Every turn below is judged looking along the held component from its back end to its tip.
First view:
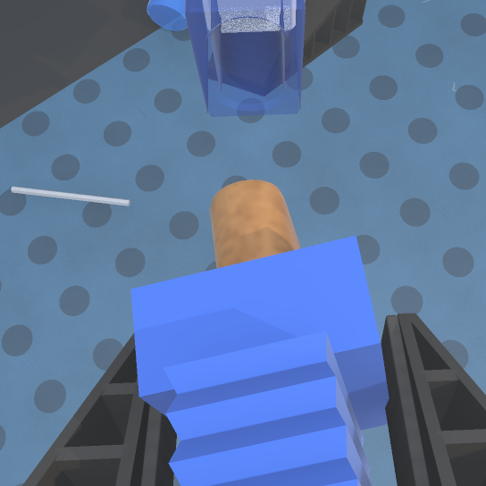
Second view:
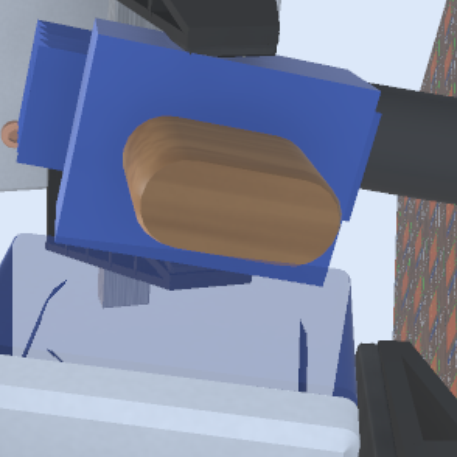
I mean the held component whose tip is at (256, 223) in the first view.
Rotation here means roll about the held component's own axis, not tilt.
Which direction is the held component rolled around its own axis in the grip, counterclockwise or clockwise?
counterclockwise
